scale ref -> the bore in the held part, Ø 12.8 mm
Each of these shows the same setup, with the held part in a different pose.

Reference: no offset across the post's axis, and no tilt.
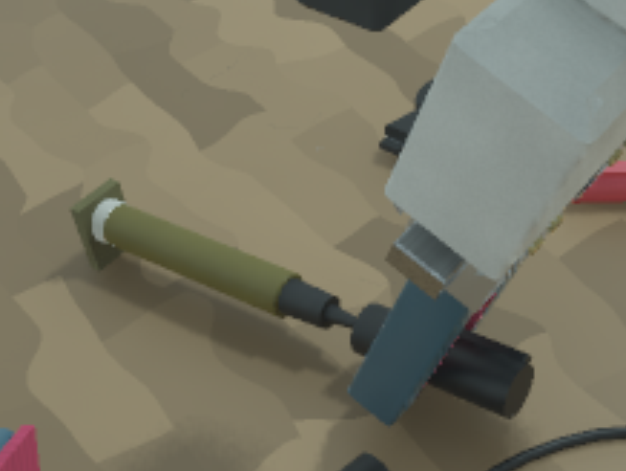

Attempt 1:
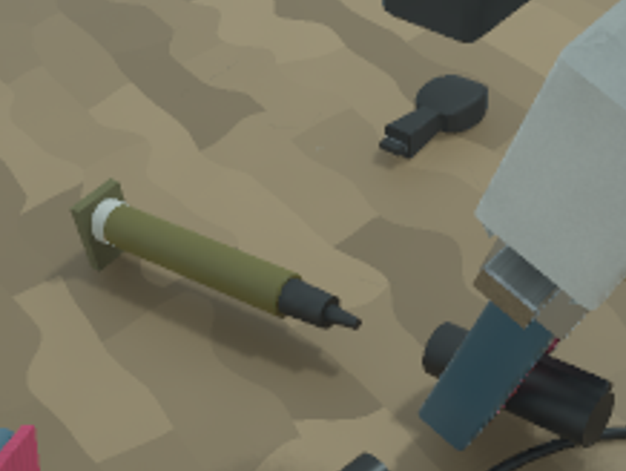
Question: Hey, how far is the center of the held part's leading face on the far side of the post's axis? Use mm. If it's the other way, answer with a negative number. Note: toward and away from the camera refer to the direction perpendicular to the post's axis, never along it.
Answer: 1

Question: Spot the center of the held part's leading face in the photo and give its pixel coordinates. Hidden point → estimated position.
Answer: [438, 347]

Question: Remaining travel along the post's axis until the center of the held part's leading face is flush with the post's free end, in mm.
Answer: 26 mm

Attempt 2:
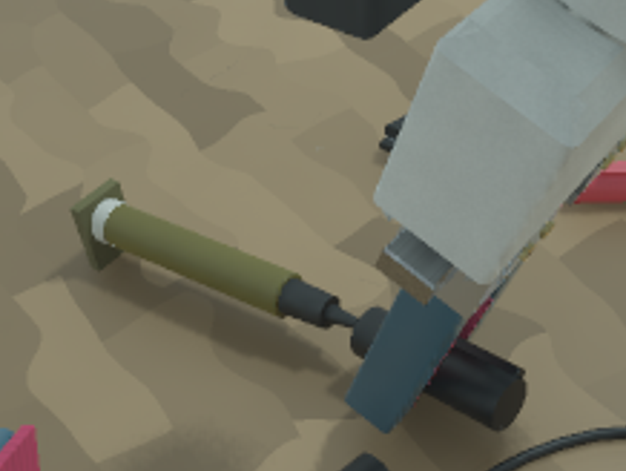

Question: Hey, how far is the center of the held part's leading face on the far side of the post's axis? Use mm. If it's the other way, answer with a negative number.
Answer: 1

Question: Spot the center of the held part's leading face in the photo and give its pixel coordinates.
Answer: [367, 331]

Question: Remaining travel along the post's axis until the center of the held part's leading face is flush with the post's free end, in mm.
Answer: 3 mm

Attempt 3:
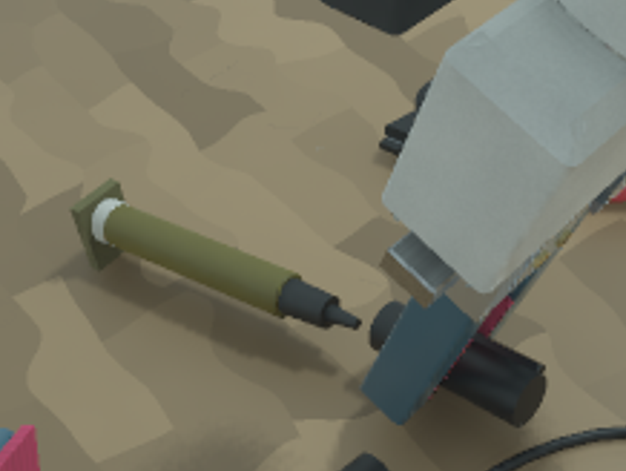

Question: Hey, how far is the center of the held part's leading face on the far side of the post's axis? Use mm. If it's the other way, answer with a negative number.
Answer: 3

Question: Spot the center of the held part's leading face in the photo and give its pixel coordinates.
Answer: [385, 325]

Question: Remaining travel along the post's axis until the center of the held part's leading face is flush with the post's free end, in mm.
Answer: 7 mm

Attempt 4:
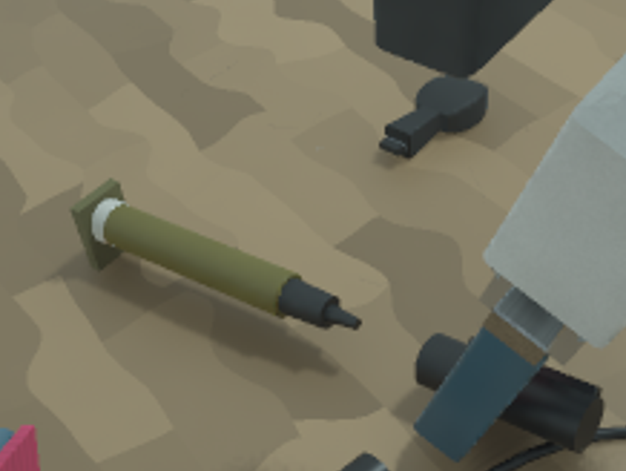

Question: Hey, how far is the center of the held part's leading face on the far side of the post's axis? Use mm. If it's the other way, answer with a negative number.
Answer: 4

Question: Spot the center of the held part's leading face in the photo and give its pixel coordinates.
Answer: [429, 358]

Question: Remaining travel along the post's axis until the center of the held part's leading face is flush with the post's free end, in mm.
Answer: 23 mm

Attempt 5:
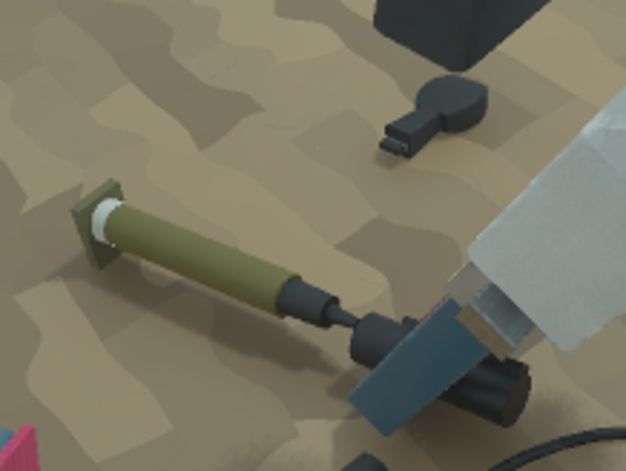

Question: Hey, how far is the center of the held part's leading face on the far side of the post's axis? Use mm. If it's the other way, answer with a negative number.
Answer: 2

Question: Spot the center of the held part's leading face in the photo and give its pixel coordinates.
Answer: [364, 337]

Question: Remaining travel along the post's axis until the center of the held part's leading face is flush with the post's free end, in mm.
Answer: 3 mm

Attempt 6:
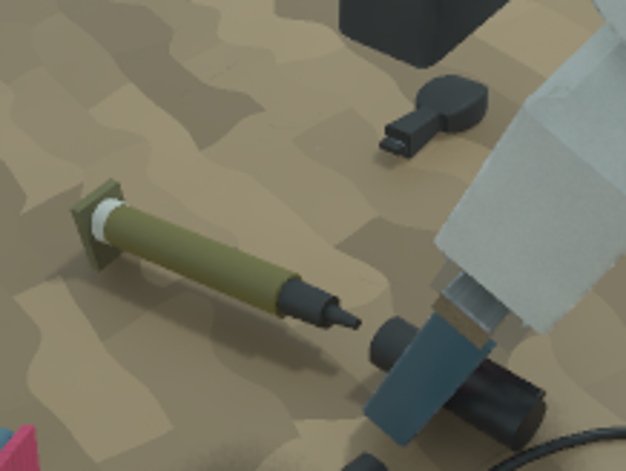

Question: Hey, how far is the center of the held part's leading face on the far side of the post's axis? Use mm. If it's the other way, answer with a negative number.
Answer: 3

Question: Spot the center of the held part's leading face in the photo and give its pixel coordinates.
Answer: [385, 340]

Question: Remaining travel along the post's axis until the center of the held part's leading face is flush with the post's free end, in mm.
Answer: 9 mm

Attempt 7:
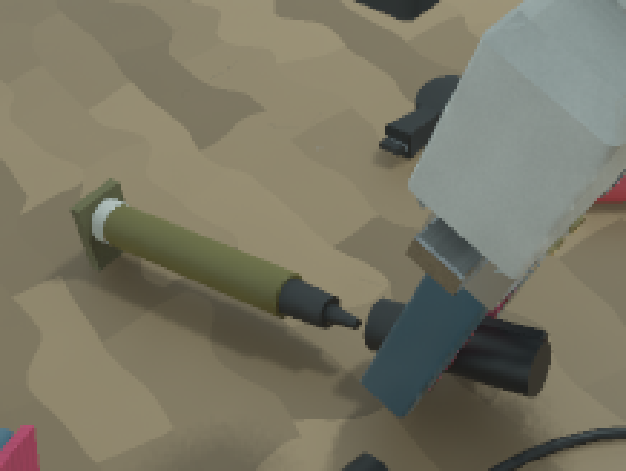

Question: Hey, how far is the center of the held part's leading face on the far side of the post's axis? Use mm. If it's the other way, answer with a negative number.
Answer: 1

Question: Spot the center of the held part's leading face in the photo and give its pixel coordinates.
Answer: [377, 324]

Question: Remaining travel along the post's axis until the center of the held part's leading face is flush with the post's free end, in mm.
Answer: 5 mm
